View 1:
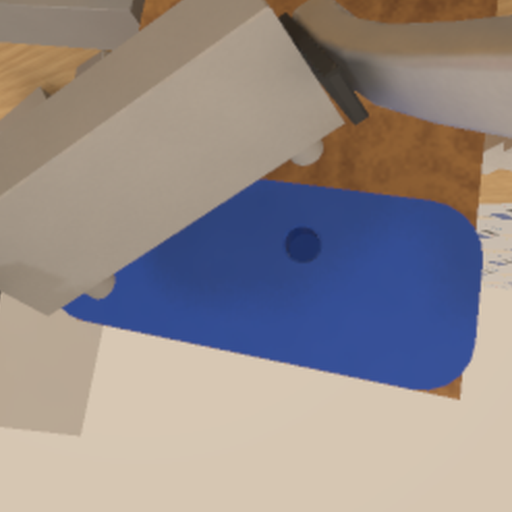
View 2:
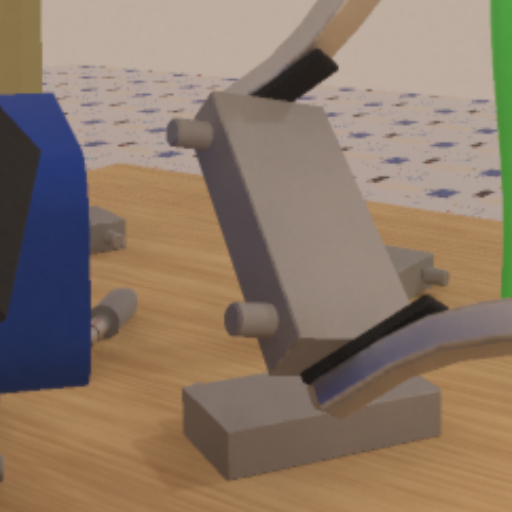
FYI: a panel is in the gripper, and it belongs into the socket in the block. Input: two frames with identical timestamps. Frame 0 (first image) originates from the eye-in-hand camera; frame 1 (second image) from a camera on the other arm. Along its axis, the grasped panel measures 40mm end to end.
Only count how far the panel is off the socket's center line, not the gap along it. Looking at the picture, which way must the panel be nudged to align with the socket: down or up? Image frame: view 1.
Up
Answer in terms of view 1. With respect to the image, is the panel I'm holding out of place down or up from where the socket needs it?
down
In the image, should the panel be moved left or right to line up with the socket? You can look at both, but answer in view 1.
Left
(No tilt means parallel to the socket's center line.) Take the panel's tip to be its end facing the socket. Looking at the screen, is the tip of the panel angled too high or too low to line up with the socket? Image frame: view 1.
Too low
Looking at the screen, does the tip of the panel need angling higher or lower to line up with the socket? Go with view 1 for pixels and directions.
Higher
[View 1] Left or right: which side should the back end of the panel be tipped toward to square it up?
Right
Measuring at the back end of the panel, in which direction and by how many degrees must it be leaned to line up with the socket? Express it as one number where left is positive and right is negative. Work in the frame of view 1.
-15°
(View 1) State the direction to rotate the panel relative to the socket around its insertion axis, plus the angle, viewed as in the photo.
clockwise, 39°
